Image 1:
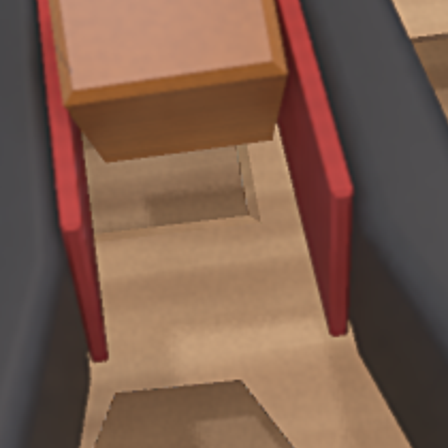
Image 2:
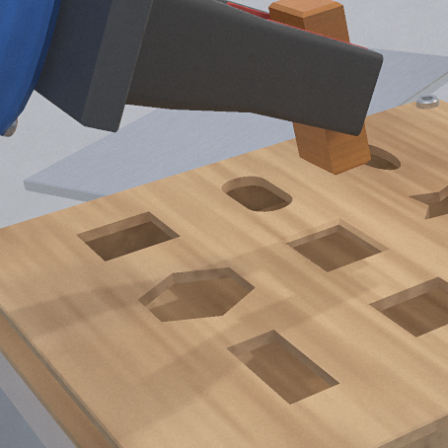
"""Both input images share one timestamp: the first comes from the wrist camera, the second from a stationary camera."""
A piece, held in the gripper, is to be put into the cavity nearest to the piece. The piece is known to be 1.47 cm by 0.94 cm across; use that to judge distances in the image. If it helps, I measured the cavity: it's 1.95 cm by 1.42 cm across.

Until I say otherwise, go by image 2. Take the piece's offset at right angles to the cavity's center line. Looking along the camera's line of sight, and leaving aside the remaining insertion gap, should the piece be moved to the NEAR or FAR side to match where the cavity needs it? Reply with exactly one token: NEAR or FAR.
FAR
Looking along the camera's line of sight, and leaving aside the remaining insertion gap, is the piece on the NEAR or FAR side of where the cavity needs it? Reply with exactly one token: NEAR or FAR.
NEAR
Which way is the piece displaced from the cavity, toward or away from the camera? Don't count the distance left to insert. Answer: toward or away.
toward
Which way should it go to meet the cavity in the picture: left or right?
Left
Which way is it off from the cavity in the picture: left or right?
Right
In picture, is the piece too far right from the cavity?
Yes
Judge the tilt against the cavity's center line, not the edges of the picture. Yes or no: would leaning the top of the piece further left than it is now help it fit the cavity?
no
